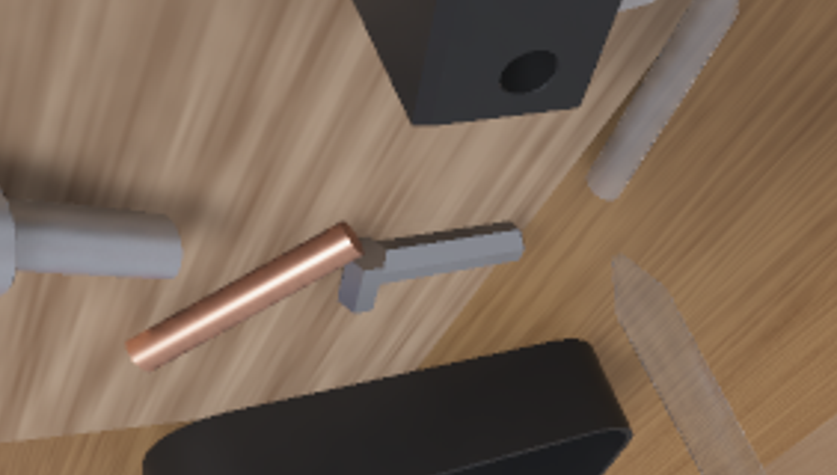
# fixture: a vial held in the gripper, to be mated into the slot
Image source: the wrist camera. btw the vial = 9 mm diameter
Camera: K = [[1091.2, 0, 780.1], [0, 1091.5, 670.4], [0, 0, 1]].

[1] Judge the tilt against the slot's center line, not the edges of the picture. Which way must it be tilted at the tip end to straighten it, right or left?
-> right
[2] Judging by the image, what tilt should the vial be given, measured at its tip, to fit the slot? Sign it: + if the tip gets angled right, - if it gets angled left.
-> 3°
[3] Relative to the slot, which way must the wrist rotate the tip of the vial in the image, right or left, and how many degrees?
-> Right, 3 degrees
